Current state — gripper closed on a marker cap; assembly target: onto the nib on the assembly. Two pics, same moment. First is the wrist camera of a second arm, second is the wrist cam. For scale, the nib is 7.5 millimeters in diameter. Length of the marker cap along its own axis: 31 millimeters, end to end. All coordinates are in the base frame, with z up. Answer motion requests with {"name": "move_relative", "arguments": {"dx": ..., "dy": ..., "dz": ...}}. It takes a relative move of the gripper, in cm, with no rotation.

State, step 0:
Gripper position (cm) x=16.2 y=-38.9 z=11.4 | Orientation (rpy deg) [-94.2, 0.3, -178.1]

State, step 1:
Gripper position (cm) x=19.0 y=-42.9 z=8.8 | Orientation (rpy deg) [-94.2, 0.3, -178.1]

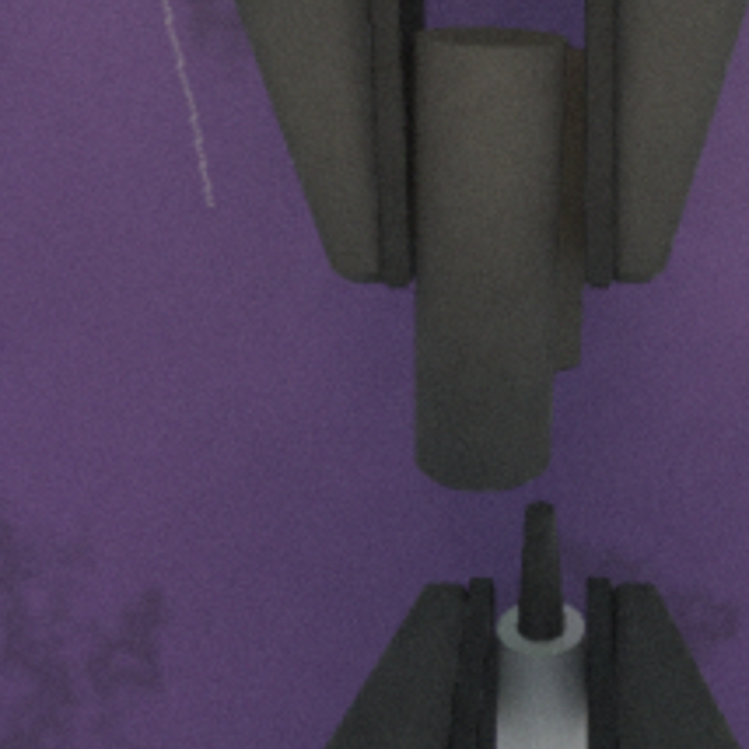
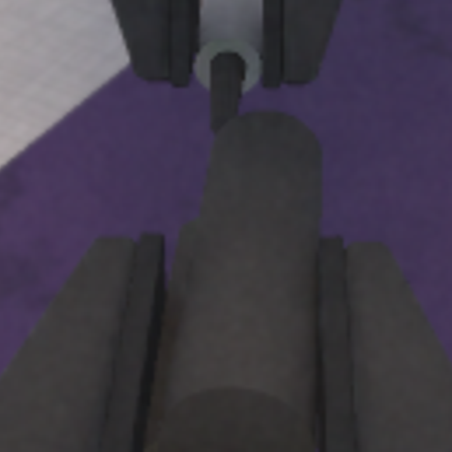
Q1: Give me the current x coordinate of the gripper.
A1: 19.0
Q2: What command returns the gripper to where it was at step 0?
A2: {"name": "move_relative", "arguments": {"dx": -2.8, "dy": 4.0, "dz": 2.6}}
